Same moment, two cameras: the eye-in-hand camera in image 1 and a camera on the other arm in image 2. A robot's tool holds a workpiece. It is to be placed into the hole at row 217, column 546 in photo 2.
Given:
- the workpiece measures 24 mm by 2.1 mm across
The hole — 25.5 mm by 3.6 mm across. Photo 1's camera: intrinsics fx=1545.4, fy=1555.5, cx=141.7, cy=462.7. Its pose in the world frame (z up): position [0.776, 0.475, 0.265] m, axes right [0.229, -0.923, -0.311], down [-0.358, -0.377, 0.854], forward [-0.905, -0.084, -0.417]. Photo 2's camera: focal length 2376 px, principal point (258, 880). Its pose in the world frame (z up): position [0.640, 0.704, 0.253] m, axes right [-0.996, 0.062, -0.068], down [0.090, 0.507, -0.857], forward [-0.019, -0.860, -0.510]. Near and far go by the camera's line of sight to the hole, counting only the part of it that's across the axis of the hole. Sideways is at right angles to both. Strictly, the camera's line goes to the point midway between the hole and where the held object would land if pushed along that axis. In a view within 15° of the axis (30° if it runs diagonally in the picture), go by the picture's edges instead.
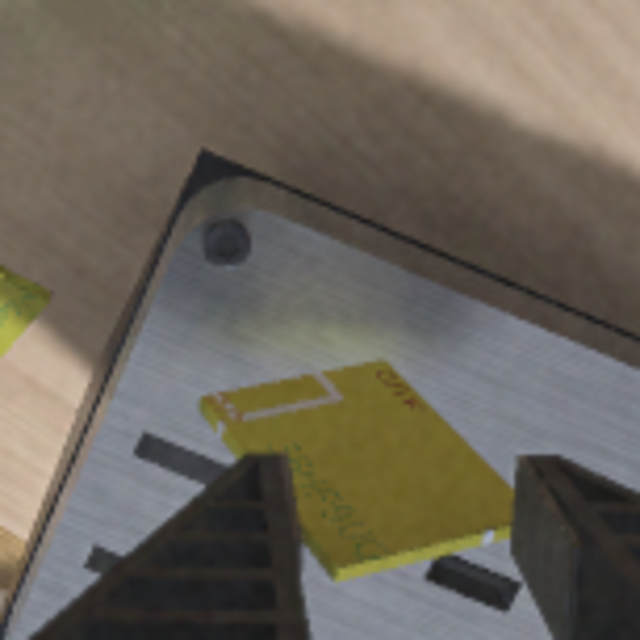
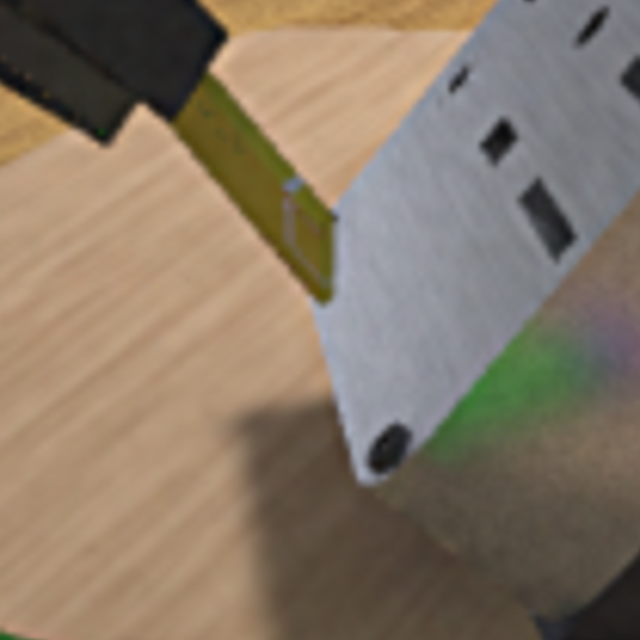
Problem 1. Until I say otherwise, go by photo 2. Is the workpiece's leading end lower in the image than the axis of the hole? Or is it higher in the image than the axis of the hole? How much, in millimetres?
Lower, 18.4 mm

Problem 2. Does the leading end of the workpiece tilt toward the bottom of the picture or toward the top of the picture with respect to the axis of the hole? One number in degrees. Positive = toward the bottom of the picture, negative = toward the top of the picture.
+10

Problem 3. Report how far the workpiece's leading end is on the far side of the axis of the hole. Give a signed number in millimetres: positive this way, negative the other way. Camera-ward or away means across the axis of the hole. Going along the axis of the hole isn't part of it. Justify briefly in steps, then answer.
Photo 2: leading end at (328, 265), hole at (546, 217)
Photo 1: leading end at (292, 383), hole at (229, 480)
Let g be the gap along the axis, d the offset away from photo 2's camera, and s the offset downward in photo 2
s ≈ 18.4 mm
In photo 2 it looks 15.3 mm out along the axis: 0.96 g + 0.3 d - 0.01 s = 15.3
In photo 1 it looks 7.7 mm across the axis (right is positive): 0.95 d + 0.31 s = 7.7
Solving: g = 15.5 mm, d = 2.1 mm
Answer: +2.1

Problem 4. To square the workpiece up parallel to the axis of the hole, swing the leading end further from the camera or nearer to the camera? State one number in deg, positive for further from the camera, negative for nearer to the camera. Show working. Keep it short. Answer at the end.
If it were straight, the workpiece would be seen about 76° from end-on
It's seen about 106° from end-on
Its tail end leans 106 - 76 = 30° further from the camera, so its leading end points nearer to the camera
Answer: +30

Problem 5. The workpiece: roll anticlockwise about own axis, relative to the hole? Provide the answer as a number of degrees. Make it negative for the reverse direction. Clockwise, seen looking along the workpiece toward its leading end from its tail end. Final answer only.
+23

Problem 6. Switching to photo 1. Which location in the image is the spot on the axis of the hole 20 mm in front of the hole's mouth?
(231, 536)

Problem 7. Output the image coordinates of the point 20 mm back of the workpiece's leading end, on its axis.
(380, 482)

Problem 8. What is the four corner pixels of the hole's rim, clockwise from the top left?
(143, 430), (325, 505), (313, 530), (132, 455)

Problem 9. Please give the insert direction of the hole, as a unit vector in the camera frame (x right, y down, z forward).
[0.04, -0.31, 0.95]

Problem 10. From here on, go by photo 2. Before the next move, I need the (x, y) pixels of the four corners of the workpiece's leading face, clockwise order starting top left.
(321, 230), (336, 218), (335, 297), (321, 308)

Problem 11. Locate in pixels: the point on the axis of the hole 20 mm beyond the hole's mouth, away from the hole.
(407, 101)

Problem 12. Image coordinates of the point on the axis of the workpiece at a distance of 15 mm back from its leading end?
(242, 163)

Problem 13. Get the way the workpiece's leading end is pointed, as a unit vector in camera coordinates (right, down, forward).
[0.63, 0.77, -0.10]

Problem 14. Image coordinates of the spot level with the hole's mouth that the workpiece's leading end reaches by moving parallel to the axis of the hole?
(436, 350)

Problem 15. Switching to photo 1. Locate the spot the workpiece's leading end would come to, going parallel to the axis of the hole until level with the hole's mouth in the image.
(286, 350)
